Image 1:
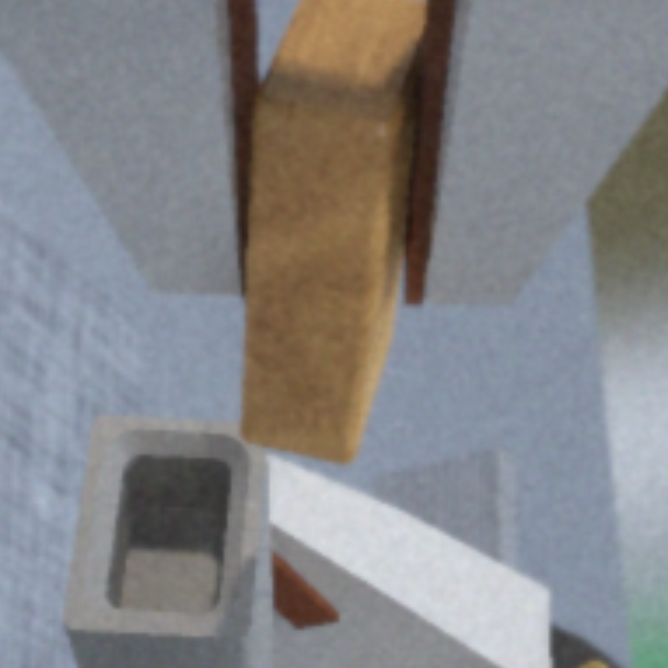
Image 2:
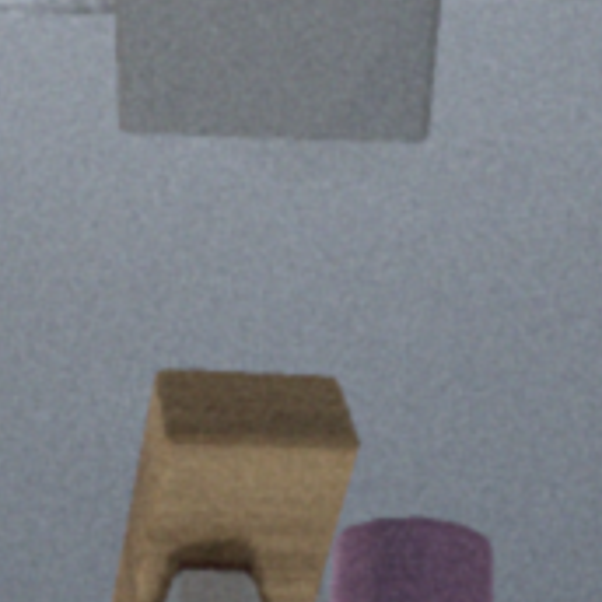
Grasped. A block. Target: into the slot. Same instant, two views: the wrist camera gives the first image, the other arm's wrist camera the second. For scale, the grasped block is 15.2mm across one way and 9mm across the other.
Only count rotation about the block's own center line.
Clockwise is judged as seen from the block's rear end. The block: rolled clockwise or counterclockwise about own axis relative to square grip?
Clockwise
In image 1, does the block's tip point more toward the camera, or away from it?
Away
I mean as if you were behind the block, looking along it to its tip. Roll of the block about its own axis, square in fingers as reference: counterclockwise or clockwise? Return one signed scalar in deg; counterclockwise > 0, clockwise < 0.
-12
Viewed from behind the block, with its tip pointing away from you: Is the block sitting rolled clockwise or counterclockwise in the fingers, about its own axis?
Clockwise
